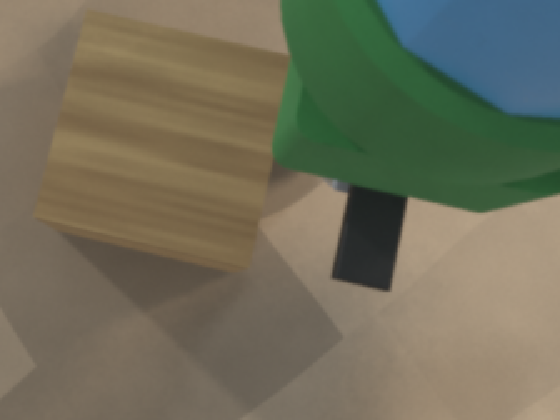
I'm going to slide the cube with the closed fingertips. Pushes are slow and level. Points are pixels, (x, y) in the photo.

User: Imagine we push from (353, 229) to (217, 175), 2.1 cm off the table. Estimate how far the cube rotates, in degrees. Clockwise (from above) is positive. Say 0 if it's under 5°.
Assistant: 0
